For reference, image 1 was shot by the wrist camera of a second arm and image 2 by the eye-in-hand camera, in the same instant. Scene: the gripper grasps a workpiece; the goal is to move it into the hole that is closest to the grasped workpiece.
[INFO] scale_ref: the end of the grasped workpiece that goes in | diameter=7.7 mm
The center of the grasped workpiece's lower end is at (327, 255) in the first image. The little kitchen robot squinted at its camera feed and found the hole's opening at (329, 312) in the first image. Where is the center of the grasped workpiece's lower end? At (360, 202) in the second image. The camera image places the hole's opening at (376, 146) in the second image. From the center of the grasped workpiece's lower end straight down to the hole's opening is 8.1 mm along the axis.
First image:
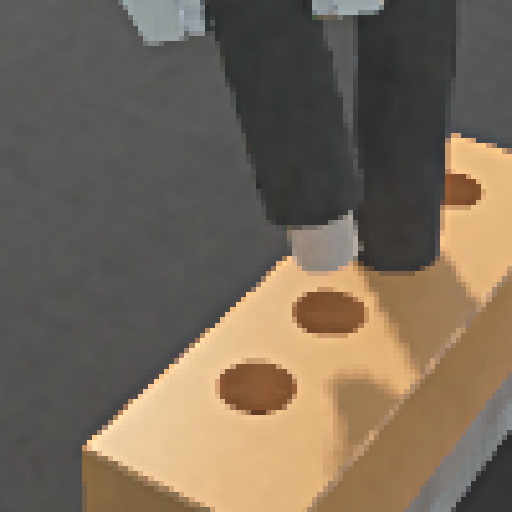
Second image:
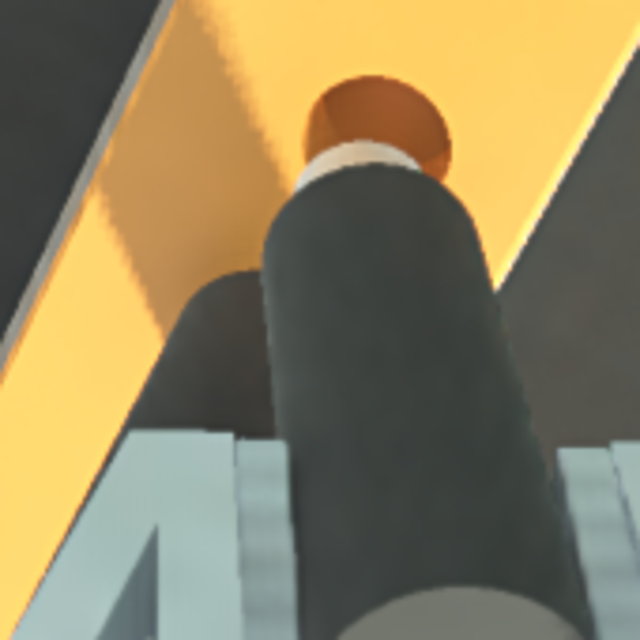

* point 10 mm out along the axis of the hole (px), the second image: (346, 216)
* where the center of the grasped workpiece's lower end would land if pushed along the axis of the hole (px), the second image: (383, 146)
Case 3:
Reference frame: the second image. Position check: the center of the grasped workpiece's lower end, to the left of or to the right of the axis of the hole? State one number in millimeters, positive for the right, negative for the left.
0
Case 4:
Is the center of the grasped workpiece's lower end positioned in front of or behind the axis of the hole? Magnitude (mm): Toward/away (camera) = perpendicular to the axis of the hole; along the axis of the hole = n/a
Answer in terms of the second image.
0 mm
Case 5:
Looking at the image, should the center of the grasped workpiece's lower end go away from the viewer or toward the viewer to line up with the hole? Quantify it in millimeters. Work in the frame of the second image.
0 mm
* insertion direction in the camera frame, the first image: [0.03, 0.87, 0.49]
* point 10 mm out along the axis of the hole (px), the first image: (332, 242)
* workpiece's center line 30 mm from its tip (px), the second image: (415, 495)
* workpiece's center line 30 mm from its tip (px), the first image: (267, 19)
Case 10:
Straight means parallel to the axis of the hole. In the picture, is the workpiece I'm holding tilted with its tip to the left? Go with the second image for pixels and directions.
Yes
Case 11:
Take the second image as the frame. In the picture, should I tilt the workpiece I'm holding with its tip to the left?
No
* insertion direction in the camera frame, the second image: [0.25, -0.35, 0.90]
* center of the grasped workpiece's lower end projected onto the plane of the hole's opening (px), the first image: (325, 312)
